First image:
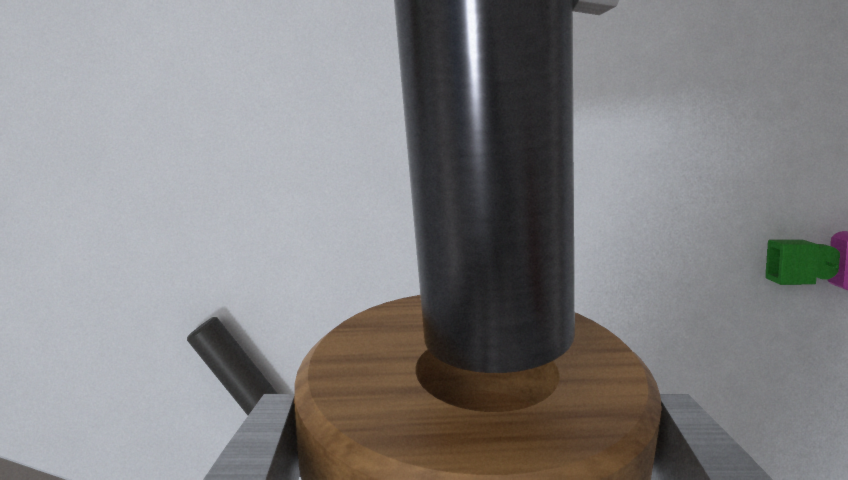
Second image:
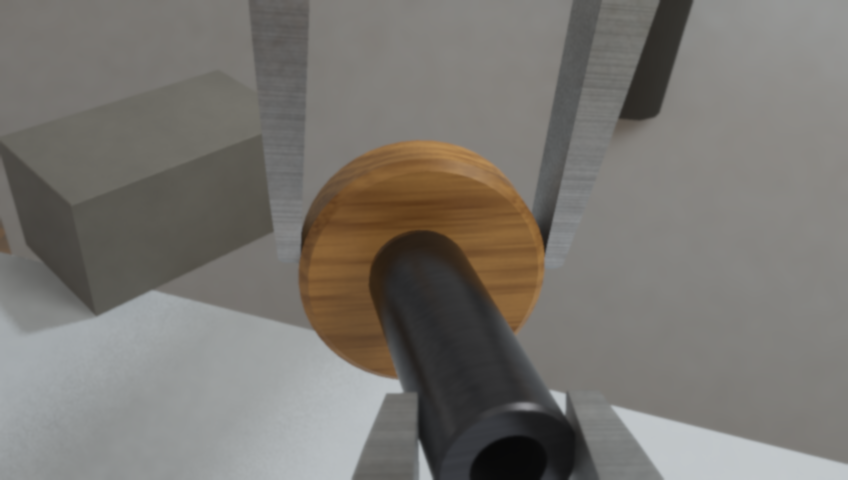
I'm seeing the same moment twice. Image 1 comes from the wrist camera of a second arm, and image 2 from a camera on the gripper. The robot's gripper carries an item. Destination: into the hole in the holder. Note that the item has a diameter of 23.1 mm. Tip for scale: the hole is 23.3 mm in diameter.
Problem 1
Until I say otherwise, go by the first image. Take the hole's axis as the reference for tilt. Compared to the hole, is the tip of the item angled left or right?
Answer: Right.

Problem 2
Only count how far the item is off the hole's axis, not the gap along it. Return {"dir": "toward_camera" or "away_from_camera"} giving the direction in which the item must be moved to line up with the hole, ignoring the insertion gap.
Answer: {"dir": "away_from_camera"}

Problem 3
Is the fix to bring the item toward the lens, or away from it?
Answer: Away from the lens, 3.2 mm.

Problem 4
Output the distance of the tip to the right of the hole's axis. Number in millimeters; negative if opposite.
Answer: 1.5

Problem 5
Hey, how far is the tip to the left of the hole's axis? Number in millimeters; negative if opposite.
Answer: -1.5
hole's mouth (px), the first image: (487, 370)
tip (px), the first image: (498, 332)
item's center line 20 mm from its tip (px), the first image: (492, 211)
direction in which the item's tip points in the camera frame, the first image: [0.08, 0.92, 0.38]
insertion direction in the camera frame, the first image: [-0.01, 0.92, 0.38]
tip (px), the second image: (419, 279)
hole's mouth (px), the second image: (418, 275)
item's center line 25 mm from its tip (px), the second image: (447, 337)
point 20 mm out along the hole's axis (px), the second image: (430, 317)
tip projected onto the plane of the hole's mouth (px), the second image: (414, 262)
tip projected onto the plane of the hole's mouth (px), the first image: (496, 381)
